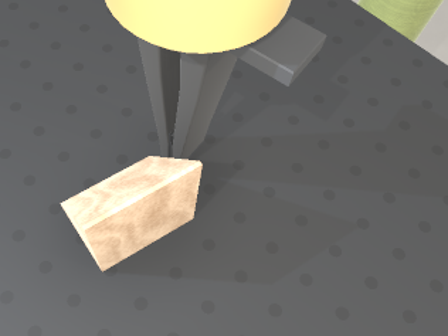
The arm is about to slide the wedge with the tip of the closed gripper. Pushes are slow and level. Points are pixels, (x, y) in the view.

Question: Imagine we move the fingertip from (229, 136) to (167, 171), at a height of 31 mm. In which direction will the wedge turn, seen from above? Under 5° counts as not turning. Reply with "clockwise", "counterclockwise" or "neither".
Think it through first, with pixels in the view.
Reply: In the view, it goes mostly left.
The center of mass is at (131, 205). Projected to the push's height, it's at (129, 191).
The push's line passes through the center of mass.
Pushing left, through the center of mass, slides it with almost no turn.
Answer: neither
